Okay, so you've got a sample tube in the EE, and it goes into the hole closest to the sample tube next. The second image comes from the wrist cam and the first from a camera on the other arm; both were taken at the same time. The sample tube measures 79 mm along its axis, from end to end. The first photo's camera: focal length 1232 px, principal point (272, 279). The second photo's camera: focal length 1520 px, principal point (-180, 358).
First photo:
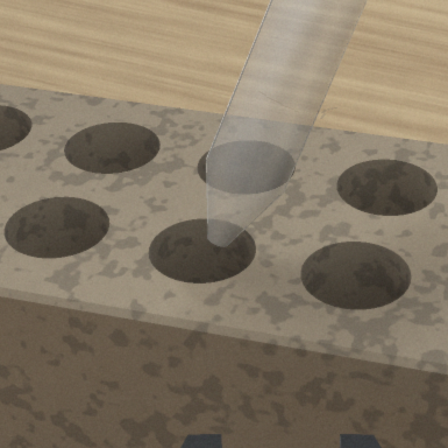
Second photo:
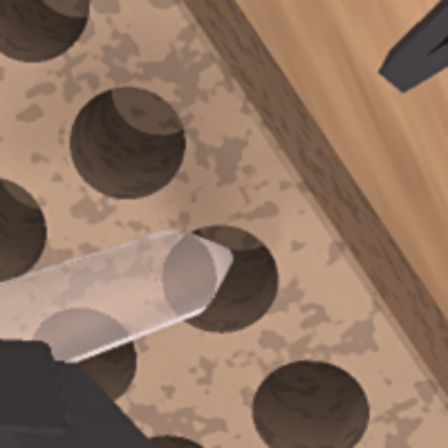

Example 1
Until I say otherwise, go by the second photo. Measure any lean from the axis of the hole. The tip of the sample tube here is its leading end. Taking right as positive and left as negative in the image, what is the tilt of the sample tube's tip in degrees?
28°
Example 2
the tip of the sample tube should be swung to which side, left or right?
left
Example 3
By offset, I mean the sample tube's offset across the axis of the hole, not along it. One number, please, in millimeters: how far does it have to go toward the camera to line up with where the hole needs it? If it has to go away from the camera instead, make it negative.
-4.1 mm
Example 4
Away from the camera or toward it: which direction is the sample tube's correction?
Away from the camera.
